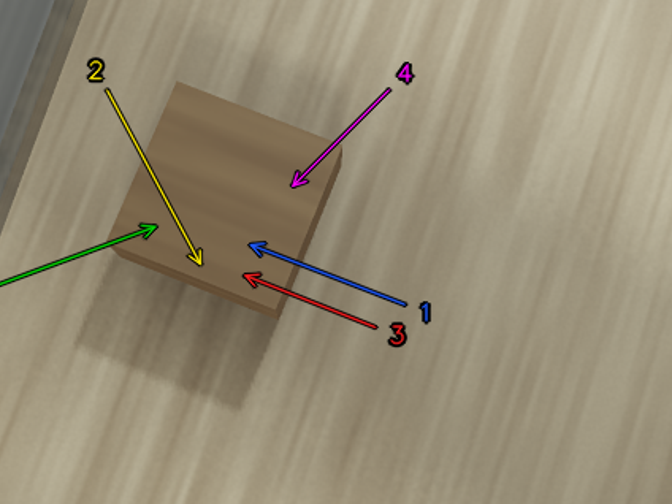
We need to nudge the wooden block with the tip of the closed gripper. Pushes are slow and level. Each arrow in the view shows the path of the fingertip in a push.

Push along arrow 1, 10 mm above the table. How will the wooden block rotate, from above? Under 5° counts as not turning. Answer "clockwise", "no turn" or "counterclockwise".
clockwise
